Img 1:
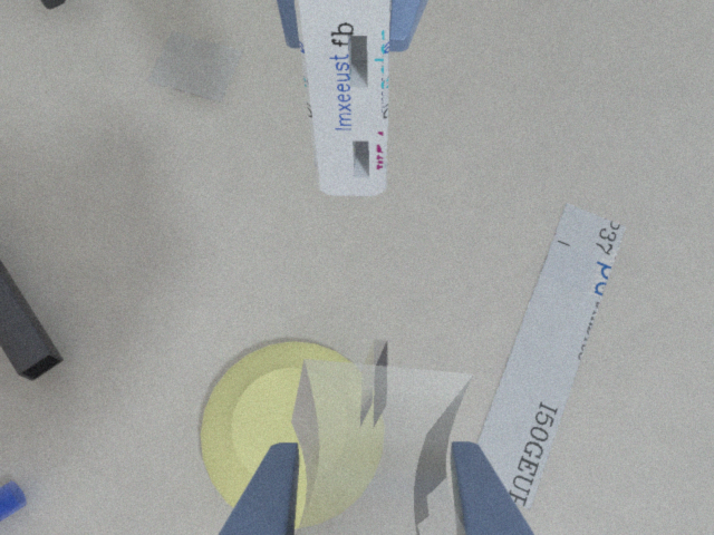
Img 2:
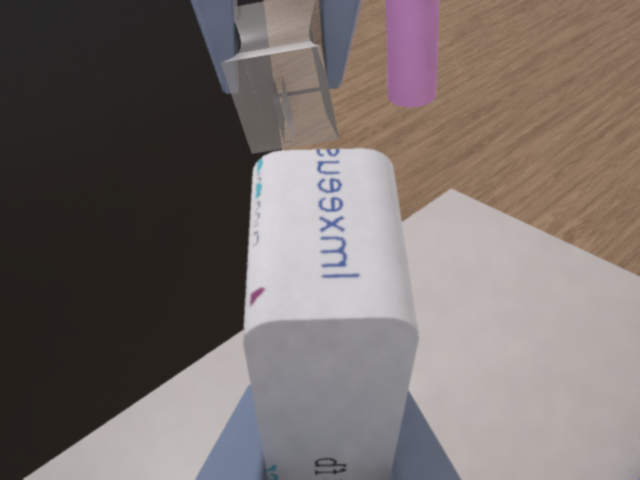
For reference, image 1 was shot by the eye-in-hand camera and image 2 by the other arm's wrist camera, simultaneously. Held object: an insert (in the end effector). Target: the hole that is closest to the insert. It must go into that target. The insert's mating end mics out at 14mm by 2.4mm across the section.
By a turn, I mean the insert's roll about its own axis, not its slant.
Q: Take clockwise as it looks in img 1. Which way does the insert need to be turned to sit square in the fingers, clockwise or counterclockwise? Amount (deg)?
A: Counterclockwise, 10 deg
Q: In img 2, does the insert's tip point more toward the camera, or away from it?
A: Toward
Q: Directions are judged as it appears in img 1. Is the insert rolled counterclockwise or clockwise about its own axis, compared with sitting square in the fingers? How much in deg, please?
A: Clockwise, 10 deg
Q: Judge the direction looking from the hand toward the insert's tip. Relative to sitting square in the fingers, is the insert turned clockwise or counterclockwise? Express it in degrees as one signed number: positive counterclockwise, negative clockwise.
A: -10
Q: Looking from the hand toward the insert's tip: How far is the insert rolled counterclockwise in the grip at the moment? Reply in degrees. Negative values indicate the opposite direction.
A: -10
